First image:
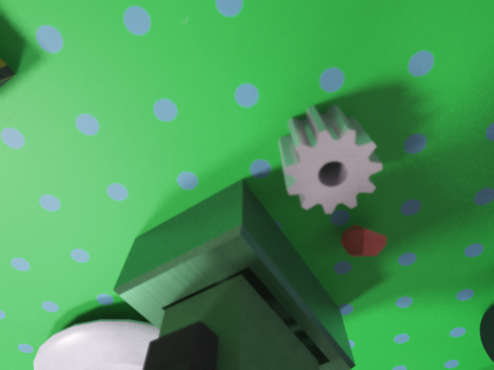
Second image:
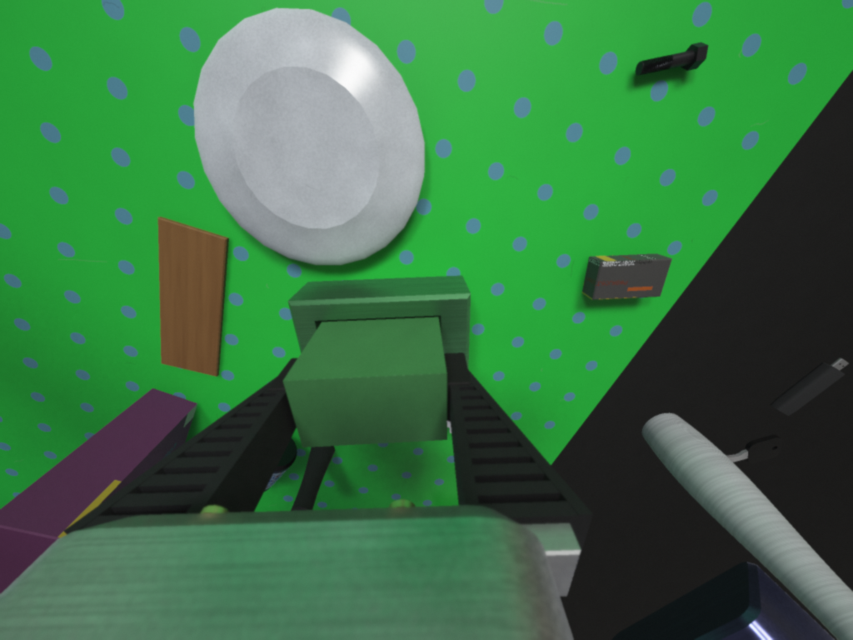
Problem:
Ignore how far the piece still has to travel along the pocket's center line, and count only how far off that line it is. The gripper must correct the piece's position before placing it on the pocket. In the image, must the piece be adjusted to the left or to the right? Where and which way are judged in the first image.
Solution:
To the right
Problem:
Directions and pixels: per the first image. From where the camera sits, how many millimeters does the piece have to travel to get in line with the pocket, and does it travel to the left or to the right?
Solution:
2 mm, to the right
